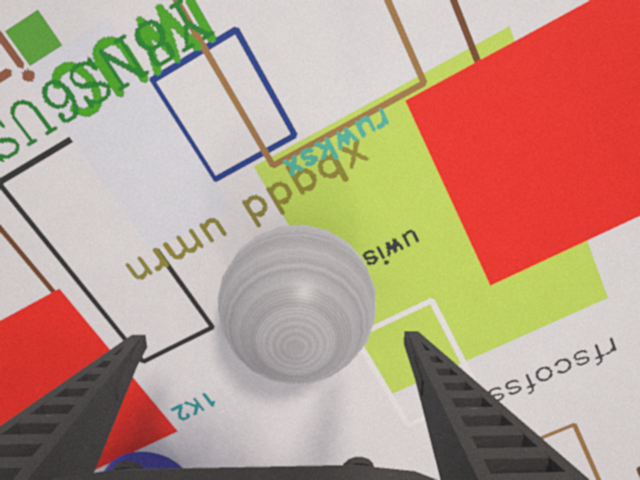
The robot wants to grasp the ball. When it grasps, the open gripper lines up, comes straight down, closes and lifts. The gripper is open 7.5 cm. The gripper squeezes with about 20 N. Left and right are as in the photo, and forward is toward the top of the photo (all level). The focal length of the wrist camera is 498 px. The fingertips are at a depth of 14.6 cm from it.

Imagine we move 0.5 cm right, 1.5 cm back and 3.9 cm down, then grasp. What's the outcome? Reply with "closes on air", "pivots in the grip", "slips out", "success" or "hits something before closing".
success
